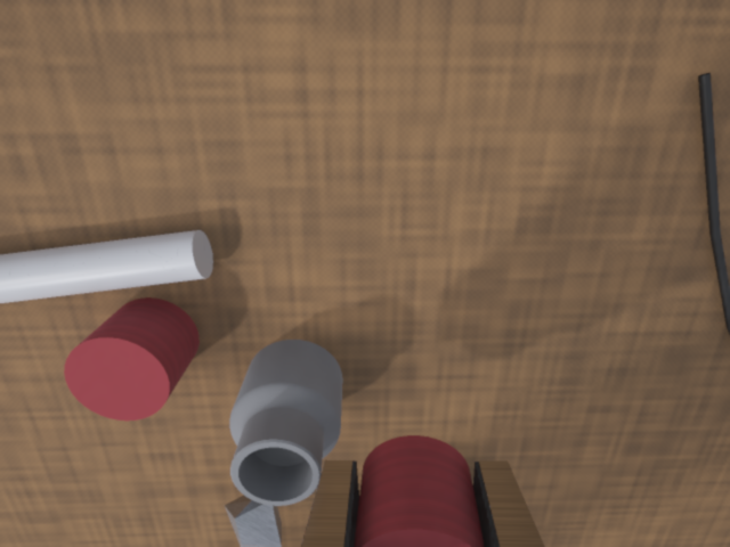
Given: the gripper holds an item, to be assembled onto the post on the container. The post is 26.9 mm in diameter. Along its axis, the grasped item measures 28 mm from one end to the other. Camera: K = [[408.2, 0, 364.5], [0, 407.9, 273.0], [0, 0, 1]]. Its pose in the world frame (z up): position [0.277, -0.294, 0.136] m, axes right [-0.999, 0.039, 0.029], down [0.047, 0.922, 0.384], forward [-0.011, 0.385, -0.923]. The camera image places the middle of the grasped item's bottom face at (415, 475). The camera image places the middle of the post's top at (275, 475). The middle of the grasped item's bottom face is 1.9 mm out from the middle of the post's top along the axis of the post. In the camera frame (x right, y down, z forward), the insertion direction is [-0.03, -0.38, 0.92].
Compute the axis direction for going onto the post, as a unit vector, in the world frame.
[0.00, 0.00, -1.00]
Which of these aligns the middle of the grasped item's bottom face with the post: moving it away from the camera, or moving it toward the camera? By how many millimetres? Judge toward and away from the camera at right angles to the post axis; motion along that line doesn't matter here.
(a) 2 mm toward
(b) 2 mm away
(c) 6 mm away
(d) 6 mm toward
b
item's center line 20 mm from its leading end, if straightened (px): (427, 543)
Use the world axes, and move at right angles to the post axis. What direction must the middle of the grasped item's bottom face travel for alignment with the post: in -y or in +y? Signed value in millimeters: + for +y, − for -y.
-1
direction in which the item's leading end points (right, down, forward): [0.08, -0.38, 0.92]
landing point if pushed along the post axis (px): (414, 470)
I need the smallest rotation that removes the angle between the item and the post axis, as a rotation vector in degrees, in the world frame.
[0, -6, 0]
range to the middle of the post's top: 13.8 cm
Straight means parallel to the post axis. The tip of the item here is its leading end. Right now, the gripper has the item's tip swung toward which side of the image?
Right
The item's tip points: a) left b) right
b
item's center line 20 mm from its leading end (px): (418, 542)
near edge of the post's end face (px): (273, 442)
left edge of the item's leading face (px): (362, 470)
